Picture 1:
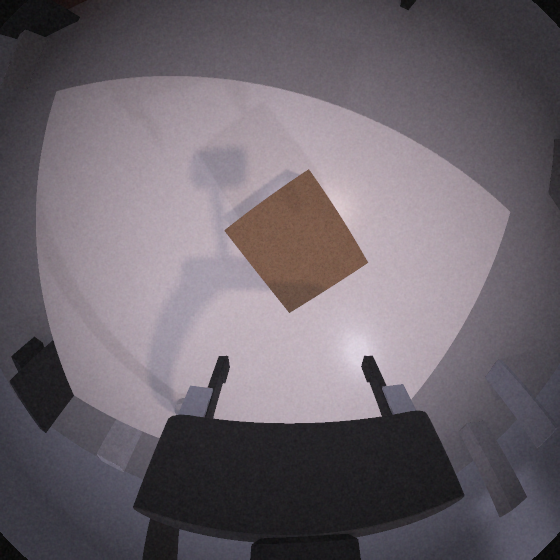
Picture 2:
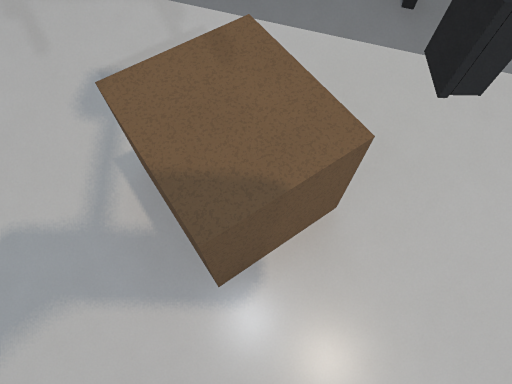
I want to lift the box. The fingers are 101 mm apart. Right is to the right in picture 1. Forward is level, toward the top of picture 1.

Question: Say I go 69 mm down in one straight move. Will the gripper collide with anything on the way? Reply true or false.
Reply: false
